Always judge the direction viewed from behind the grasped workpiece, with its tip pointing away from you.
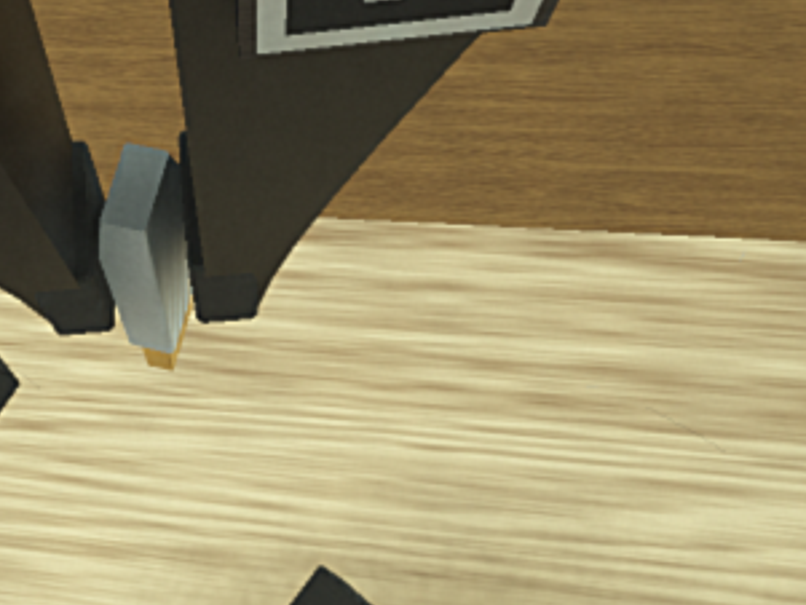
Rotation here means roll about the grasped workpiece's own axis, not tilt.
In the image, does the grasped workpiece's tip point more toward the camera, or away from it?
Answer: Away

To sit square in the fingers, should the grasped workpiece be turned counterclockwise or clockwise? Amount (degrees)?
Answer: 19 degrees counterclockwise
